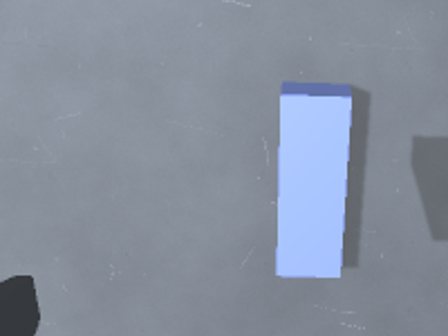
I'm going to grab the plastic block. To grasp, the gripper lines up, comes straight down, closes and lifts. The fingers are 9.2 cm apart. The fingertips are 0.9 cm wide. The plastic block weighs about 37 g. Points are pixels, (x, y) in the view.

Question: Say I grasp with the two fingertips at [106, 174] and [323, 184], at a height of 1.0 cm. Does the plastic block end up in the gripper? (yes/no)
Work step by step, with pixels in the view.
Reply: Way in: a finger hits the plastic block at [324, 183].
Answer: no
